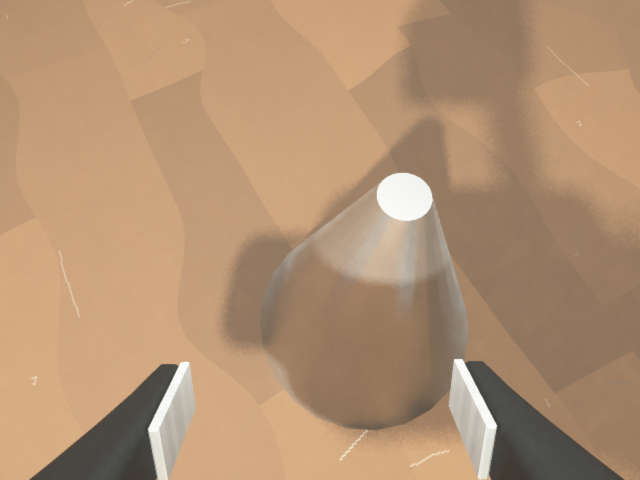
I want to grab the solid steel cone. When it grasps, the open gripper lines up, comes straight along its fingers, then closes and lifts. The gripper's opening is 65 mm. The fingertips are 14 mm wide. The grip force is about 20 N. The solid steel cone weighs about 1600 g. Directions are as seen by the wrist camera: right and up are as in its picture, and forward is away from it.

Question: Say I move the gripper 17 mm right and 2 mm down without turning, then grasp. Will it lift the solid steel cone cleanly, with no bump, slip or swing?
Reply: No.
